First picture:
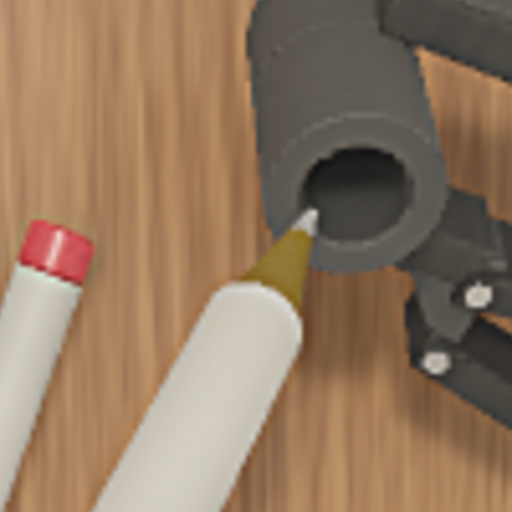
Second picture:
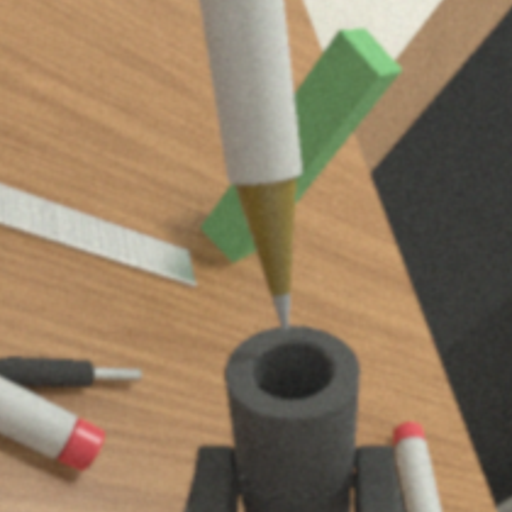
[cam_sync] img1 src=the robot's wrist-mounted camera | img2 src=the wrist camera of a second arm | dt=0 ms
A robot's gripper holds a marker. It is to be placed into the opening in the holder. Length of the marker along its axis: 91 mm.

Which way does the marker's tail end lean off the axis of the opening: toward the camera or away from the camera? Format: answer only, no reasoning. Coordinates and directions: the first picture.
Toward
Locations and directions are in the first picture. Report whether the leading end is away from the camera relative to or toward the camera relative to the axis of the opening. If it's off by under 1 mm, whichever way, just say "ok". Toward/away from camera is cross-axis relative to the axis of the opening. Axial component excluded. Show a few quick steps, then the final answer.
The first picture: leading end at (312, 212), opening at (355, 198)
The second picture: leading end at (285, 327), opening at (292, 368)
Let g be the gap along the axis, d the offset away from the first picture's camera, and s the offset to the right in the first picture
s ≈ -6.3 mm
In the first picture it looks 0.6 mm out along the axis: 0.57 g + 0.82 d + 0.02 s = 0.6
In the second picture it looks 8.0 mm out along the axis: 0.73 g - 0.34 d - 0.59 s = 8.0
Solving: g = 4.7 mm, d = -2.4 mm
Answer: Toward
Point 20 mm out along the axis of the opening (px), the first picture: (370, 283)
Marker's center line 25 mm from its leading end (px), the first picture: (260, 313)
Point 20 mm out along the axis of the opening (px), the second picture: (289, 284)
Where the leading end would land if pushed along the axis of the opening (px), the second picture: (285, 346)
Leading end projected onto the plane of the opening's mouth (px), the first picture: (309, 193)
